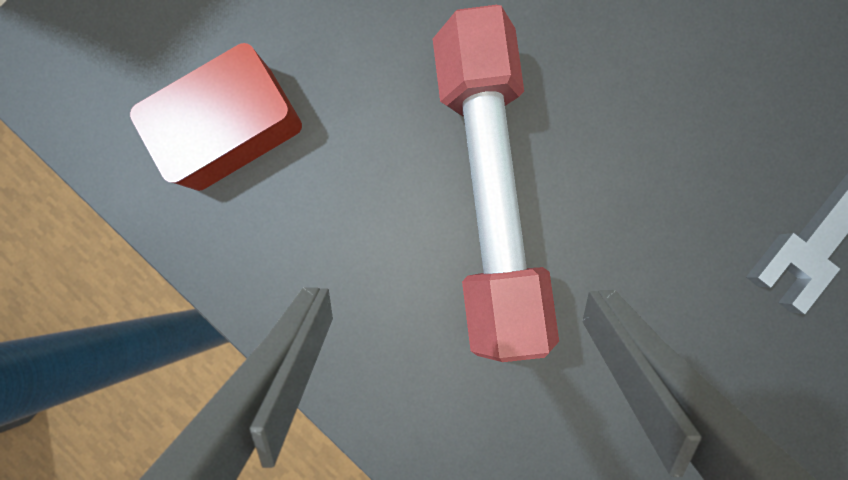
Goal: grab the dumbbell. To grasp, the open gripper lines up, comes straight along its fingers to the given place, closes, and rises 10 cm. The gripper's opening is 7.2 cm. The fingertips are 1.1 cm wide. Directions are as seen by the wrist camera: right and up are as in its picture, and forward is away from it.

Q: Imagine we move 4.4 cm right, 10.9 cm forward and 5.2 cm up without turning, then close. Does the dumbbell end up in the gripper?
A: Yes

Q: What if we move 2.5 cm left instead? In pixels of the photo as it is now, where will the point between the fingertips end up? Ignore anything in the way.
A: (369, 304)

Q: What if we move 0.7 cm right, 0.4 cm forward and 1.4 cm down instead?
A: (480, 351)

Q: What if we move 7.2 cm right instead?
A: (711, 304)

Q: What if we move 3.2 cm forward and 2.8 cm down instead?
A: (449, 365)

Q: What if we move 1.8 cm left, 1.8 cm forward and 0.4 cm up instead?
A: (398, 283)

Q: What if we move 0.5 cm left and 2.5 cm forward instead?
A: (435, 292)

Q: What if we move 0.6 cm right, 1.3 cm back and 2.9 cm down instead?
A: (485, 427)

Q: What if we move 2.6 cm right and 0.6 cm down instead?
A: (547, 324)
